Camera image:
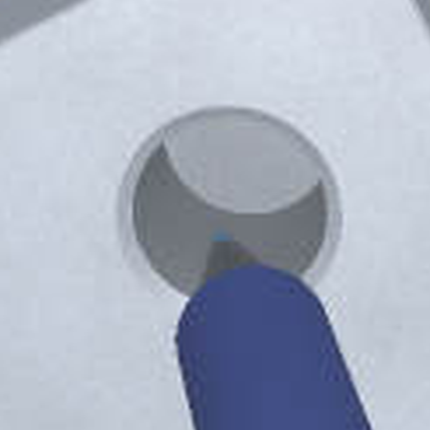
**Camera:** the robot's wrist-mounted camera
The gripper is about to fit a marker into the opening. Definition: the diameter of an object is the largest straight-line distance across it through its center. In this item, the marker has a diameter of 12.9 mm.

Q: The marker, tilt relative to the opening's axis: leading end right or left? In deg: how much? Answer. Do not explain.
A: left, 10°

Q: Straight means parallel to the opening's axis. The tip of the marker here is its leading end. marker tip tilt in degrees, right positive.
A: -10

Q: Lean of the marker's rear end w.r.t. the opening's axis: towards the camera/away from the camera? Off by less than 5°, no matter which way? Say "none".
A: none

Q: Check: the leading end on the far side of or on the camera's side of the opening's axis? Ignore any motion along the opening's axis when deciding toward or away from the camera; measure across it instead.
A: camera's side

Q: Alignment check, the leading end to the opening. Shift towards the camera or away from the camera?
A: away

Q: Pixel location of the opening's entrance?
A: (228, 217)

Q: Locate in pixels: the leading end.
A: (220, 236)

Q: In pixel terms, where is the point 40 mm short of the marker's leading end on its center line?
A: (273, 405)

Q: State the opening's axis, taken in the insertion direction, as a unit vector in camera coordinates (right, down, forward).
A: [0.05, -0.32, 0.95]

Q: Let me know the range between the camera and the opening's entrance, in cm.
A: 25.1 cm

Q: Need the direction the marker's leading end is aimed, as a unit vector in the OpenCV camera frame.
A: [-0.12, -0.37, 0.92]

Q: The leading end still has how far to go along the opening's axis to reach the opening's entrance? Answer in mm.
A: 11.3 mm

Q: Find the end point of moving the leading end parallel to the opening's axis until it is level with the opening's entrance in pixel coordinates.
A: (228, 204)

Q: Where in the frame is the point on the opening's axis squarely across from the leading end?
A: (220, 249)
